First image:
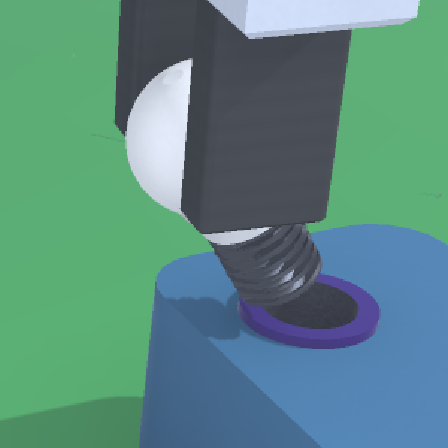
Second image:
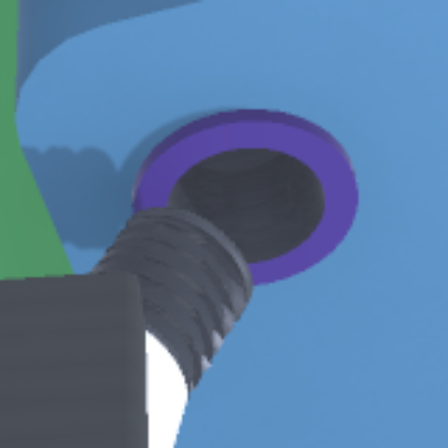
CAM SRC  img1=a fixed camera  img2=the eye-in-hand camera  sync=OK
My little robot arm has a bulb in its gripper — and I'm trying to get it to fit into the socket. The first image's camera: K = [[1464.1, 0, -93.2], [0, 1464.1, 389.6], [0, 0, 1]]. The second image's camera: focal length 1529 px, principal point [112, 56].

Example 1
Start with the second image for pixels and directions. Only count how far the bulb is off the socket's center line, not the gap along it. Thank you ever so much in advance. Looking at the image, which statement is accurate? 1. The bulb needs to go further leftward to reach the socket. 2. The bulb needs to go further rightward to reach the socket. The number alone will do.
2

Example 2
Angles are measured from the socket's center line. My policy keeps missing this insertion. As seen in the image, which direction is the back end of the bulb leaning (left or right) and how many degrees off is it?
Left, 32 degrees
